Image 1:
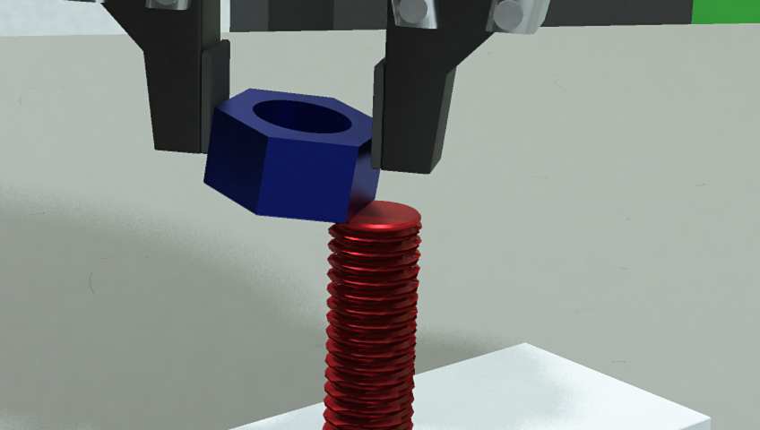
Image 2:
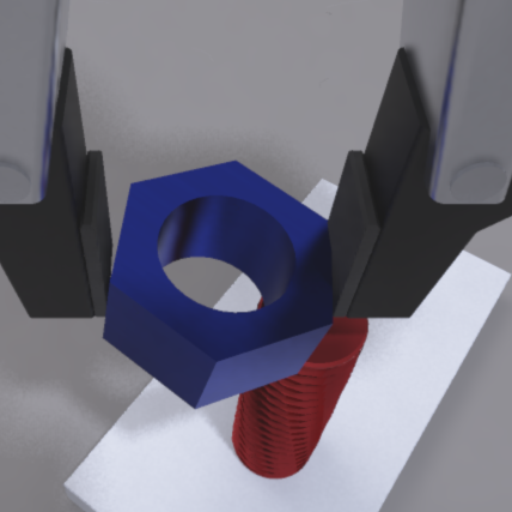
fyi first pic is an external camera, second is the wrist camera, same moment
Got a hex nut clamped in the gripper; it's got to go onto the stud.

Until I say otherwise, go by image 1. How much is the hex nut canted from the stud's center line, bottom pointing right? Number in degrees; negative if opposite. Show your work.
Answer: Bottom at [289, 192]
10 mm back along its center line: [299, 136]
If it were straight, that would be at [291, 134]
The difference has a component of 8.1 px right
At about 5.99 px/mm, that's 8.1 / 5.99 = 1.4 mm
Its top leans asin(1.4 / 10) = 8° that way, so its bottom points left
Final answer: -8

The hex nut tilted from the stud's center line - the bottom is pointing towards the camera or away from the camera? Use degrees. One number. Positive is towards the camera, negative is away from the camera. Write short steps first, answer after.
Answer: If it were straight, the hex nut would be seen about 74° from end-on
It's seen about 71° from end-on
Its top leans 74 - 71 = 3° towards the camera, so its bottom points away from the camera
Final answer: -3

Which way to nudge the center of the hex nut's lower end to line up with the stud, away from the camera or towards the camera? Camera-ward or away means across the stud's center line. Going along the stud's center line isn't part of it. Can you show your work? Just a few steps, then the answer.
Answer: Image 1: bottom at [289, 192], stud at [375, 212]
Image 2: bottom at [205, 308], stud at [313, 316]
Let g be the gap along the axis, d the offset away from image 1's camera, and s the offset to the right in image 1
s ≈ -14.5 mm
In image 1 it looks 2.8 mm out along the axis: 0.96 g + 0.28 d + 0.01 s = 2.8
In image 2 it looks -13.8 mm across the axis (right is positive): -0.57 d + 0.82 s = -13.8
Solving: g = 2.1 mm, d = 3.4 mm
Final answer: towards
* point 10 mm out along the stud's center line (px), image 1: [377, 154]
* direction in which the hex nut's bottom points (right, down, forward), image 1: [-0.17, 0.93, 0.34]
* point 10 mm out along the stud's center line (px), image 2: [326, 274]
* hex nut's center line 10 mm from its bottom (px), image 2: [221, 267]
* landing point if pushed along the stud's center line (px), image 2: [205, 316]
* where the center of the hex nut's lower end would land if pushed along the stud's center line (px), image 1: [289, 204]

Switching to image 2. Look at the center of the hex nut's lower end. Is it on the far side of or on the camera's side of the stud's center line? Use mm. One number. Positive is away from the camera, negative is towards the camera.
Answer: -3.7
